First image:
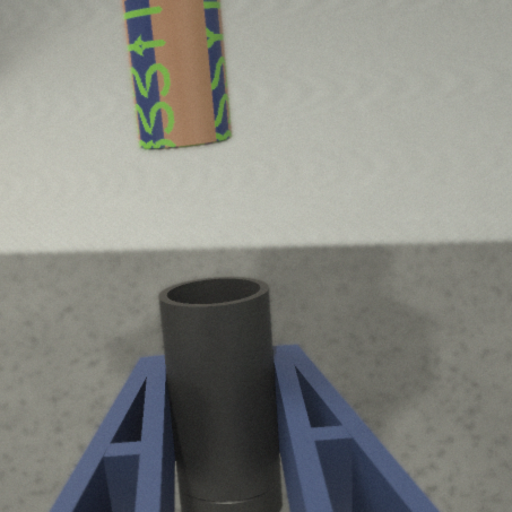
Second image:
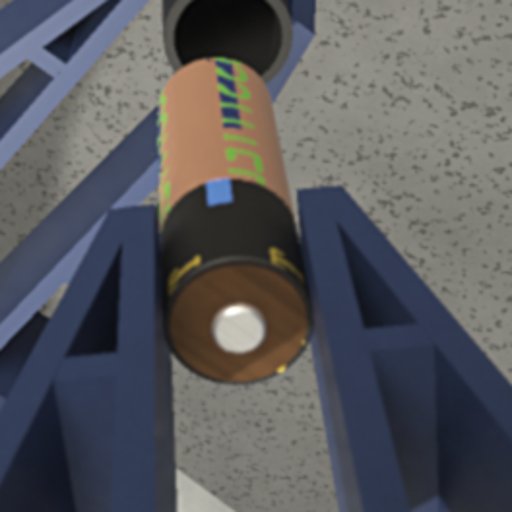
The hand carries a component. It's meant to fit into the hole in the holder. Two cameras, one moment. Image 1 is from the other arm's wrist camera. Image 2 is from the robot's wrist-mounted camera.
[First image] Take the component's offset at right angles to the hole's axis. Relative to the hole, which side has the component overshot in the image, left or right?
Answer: Left
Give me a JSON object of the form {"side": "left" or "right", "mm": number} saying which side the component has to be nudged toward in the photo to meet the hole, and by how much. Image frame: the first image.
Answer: {"side": "right", "mm": 2.3}
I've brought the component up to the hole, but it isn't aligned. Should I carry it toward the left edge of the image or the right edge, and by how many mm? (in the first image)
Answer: The right edge, 2.3 mm
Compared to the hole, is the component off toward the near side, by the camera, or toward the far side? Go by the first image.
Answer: Toward the near side, 1.7 mm.
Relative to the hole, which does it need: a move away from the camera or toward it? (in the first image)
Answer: away
